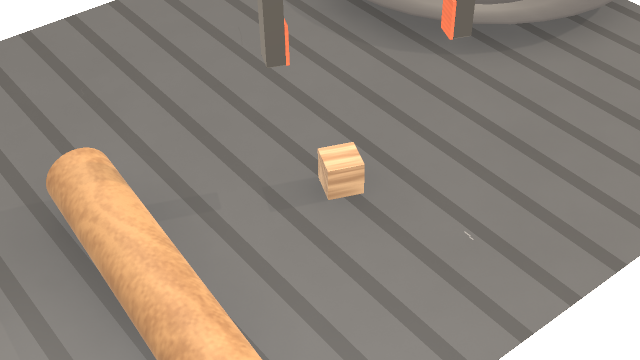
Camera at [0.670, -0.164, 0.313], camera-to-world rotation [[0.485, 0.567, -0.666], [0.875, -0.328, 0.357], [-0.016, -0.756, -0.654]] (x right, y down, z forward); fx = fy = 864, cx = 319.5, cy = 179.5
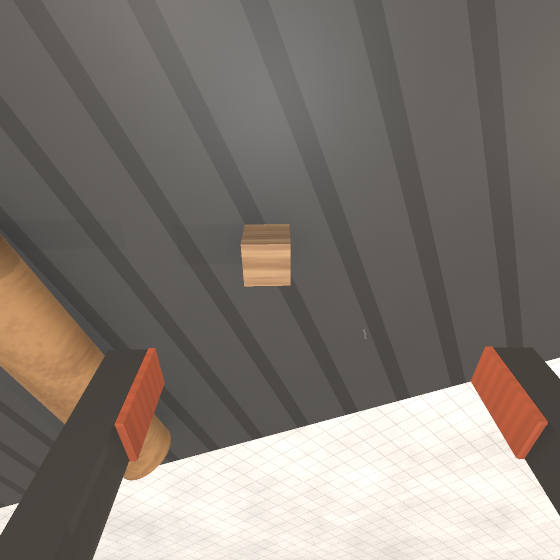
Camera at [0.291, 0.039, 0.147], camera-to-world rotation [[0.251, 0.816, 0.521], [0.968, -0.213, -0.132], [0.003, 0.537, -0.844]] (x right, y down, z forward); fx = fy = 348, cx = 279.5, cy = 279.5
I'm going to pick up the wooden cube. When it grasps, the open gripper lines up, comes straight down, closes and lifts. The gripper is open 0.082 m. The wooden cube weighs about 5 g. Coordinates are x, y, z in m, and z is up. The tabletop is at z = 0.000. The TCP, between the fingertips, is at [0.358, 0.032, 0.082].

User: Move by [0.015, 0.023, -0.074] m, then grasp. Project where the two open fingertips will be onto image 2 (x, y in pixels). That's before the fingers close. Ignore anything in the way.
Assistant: [268, 256] and [449, 255]

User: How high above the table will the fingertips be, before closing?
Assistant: 0.008 m

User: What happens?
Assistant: A finger hits the wooden cube on the way in.
